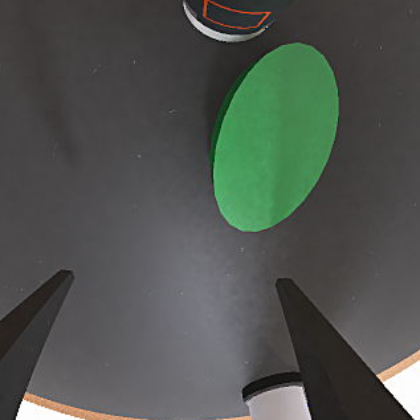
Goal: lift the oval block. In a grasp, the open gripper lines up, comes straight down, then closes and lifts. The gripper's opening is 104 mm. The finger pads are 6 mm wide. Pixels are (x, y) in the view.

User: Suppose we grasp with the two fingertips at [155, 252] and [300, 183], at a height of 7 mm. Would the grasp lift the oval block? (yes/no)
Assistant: no
